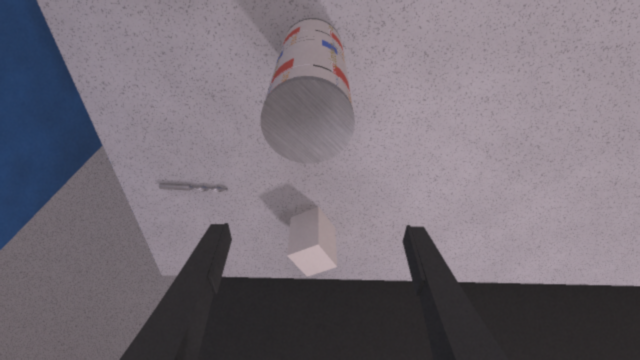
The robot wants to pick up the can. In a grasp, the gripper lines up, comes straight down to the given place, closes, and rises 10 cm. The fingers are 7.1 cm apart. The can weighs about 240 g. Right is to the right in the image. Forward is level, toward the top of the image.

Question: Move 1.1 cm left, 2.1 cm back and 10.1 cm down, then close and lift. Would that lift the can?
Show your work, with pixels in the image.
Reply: Open fingertips: (252, 142) and (354, 143)
Their height above the table: 10.4 cm
Way in: clear.
The fingers overlap it by 3.0 cm from their tips.
They only catch its edge, so the first finger pushes it aside.
Answer: No

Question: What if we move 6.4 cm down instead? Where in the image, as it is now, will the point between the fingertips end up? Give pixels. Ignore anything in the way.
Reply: (318, 147)

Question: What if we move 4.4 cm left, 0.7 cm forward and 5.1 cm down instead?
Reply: (233, 148)

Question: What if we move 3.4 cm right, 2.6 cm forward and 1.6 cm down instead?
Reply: (404, 157)

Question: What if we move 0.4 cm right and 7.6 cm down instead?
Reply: (325, 135)

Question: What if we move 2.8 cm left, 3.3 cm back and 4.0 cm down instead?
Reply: (268, 219)

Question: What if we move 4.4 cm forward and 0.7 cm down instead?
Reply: (317, 128)

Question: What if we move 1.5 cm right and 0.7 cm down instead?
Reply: (353, 219)

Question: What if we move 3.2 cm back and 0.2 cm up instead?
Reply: (317, 282)
